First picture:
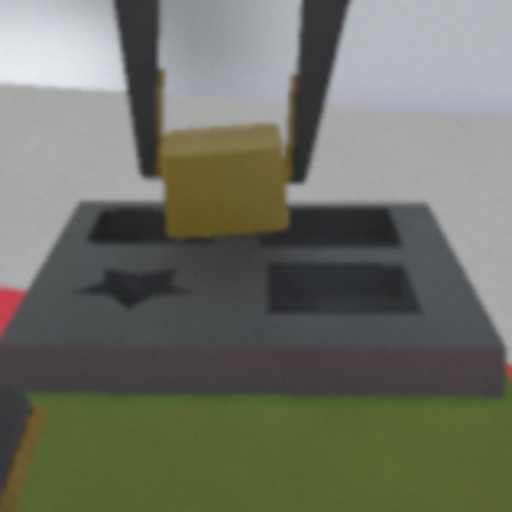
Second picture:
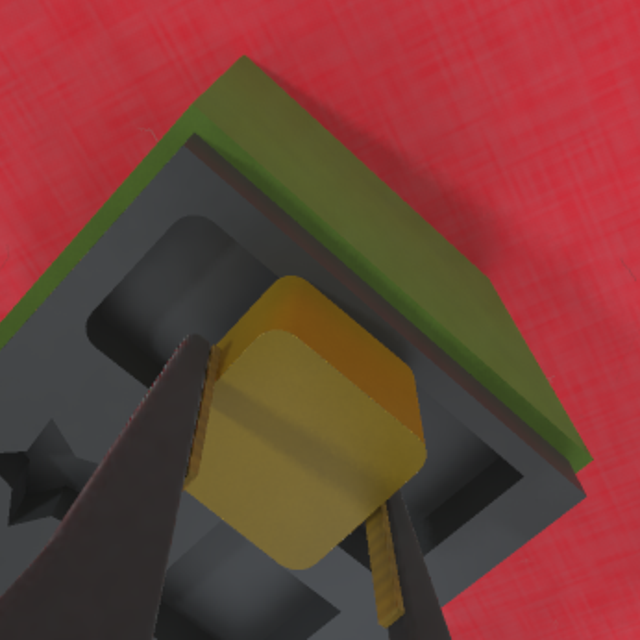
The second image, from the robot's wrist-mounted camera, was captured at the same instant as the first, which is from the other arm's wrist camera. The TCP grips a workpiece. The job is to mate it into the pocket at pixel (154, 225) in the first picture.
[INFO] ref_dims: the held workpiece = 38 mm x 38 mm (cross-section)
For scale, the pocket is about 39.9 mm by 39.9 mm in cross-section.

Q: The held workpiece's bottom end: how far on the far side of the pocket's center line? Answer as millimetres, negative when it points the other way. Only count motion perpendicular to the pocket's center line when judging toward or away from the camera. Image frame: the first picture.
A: 3.6
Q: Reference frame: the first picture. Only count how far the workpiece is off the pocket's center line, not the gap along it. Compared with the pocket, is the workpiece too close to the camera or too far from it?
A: Too far
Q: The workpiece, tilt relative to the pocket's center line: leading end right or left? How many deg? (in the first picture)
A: Right, 4°
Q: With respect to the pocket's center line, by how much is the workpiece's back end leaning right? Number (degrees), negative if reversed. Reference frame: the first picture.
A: -4
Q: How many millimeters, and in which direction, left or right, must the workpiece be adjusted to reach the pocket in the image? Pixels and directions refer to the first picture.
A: 23.6 mm, left
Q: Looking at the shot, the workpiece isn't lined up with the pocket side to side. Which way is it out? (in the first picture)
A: Right
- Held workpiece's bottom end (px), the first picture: x=227, y=216
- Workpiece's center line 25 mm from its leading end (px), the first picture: x=221, y=141
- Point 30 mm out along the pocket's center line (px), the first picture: x=152, y=134
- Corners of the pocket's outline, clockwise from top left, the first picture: x=101, y=208, x=219, y=208, x=214, y=245, x=83, y=244
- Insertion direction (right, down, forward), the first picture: [0.00, 0.96, 0.30]
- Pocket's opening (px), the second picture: x=203, y=328
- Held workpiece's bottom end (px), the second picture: x=299, y=382
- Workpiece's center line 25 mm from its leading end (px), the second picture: x=288, y=452
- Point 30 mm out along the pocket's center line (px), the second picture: x=176, y=410
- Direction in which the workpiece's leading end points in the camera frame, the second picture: [0.09, -0.25, 0.96]
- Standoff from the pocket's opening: 1.5 mm
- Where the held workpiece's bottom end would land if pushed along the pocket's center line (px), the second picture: x=299, y=378
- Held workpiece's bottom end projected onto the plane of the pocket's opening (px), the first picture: x=227, y=221
